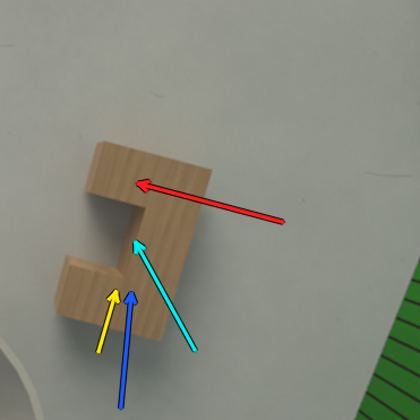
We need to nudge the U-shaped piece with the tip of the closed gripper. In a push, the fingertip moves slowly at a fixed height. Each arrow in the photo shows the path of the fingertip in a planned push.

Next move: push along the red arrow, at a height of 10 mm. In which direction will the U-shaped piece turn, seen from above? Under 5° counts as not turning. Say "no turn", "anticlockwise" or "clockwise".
anticlockwise
